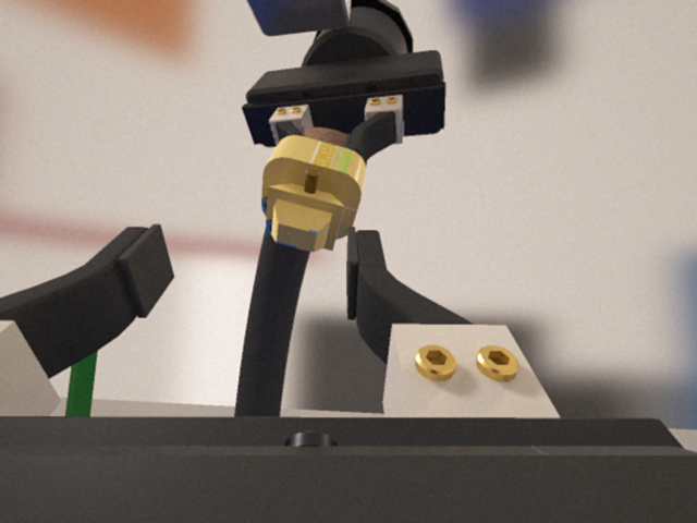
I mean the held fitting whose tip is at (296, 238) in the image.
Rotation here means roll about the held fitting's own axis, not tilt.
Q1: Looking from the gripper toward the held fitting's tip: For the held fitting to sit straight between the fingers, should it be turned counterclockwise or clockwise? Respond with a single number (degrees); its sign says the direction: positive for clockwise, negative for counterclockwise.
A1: 21
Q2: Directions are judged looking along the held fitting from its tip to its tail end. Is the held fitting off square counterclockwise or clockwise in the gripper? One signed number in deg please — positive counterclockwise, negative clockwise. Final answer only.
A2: -21
